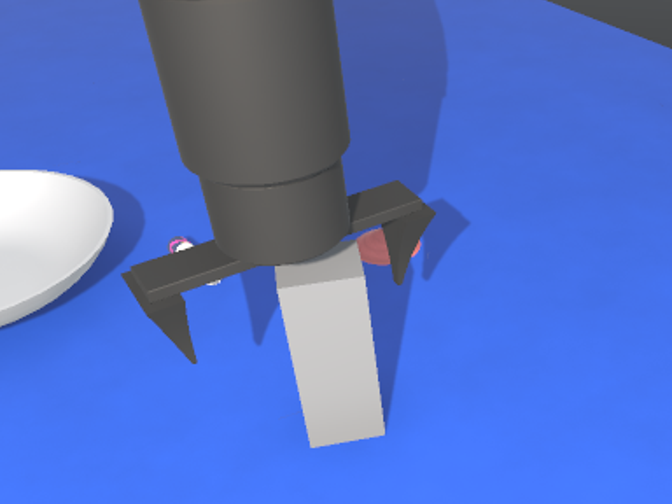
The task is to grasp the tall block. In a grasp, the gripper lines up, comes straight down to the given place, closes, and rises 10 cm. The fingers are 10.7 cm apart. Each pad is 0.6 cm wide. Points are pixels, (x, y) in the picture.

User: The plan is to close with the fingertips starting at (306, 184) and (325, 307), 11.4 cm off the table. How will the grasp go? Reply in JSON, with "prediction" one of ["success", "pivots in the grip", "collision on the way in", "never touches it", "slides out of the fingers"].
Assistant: {"prediction": "never touches it"}
